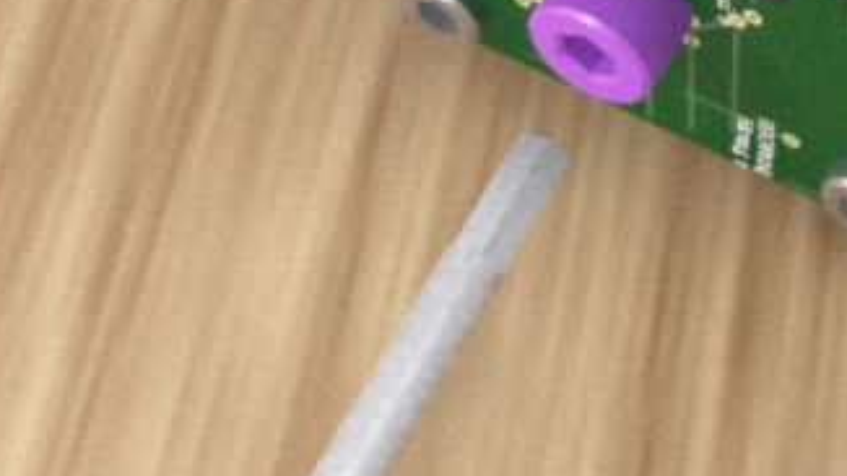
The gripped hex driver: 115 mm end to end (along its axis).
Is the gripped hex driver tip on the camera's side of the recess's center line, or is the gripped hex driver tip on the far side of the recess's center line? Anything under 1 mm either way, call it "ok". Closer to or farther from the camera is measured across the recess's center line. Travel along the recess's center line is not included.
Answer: Far side

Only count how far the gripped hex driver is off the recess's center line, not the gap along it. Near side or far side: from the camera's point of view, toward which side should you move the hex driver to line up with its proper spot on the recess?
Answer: Near side

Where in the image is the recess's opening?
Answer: [586, 59]

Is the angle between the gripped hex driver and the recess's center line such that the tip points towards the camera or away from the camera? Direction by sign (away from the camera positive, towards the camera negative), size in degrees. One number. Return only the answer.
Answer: 2.6

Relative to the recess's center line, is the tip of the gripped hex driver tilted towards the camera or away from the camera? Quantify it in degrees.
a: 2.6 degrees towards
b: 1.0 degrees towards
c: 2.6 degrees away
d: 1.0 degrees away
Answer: c

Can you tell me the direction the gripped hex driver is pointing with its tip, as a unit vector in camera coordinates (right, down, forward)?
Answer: [0.43, -0.79, 0.44]

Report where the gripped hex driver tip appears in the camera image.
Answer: [543, 148]

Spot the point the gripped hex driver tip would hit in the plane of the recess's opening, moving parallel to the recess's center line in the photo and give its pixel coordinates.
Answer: [585, 86]

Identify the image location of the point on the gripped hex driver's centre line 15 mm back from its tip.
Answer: [438, 327]

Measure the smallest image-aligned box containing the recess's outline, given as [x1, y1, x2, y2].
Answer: [560, 38, 612, 80]

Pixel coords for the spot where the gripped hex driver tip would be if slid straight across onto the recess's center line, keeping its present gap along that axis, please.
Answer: [544, 122]

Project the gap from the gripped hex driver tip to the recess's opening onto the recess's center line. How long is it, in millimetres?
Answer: 6 mm
